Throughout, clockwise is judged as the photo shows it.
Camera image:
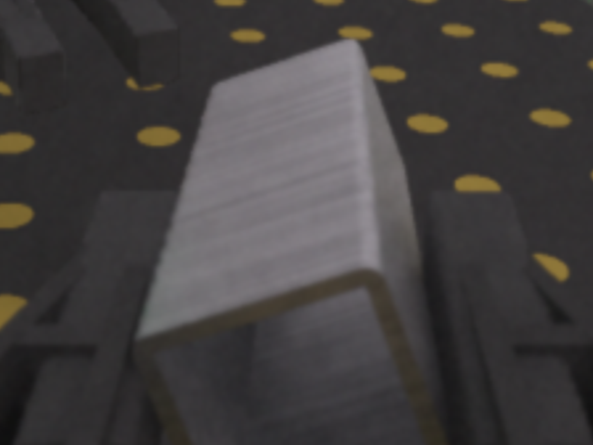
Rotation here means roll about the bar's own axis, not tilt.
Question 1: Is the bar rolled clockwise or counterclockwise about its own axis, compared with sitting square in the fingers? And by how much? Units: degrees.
20° counterclockwise

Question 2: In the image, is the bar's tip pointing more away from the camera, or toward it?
away
